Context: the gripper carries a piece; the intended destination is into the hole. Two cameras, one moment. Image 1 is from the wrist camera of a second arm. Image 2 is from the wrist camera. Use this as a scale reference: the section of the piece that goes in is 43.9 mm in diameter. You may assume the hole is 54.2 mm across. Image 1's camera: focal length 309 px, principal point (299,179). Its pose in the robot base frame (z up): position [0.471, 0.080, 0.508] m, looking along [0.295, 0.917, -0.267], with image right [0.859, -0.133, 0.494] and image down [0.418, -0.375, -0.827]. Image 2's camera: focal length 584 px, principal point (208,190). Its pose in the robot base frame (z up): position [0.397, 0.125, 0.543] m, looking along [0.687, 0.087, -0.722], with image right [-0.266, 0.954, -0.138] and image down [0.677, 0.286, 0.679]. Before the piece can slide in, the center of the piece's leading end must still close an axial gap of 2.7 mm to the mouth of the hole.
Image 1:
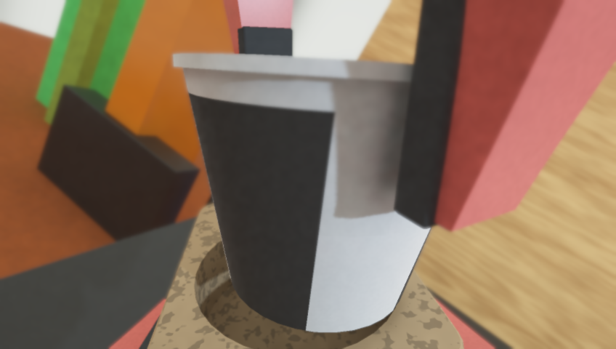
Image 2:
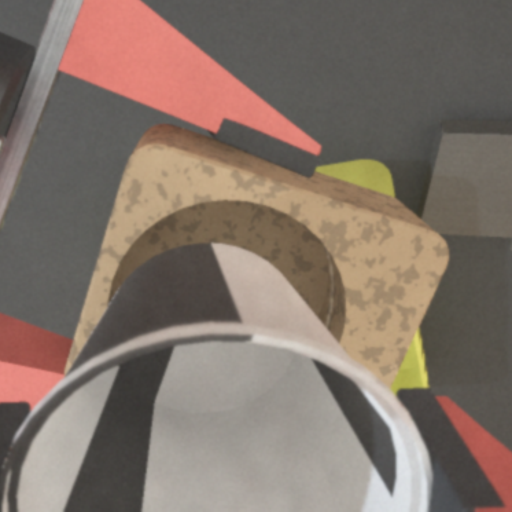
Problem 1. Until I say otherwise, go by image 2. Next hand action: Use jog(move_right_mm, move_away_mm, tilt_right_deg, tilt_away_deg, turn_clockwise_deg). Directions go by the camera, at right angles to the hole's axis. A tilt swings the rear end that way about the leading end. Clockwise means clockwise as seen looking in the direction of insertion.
jog(5.2, -2.7, -2, -4, 0)
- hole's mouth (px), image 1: (297,266)
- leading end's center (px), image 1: (315,266)
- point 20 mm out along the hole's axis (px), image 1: (297,201)
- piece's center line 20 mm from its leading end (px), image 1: (322,195)
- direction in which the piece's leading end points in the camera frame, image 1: [-0.06, 0.94, 0.32]
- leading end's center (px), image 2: (205,332)
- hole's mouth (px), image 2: (227,314)
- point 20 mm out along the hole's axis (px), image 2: (231,362)
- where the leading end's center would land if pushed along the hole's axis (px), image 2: (205,326)
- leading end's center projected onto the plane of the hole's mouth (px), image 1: (315,274)
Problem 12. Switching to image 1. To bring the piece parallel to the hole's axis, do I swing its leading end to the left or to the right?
right
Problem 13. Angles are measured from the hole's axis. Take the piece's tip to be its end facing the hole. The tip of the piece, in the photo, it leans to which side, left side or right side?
left
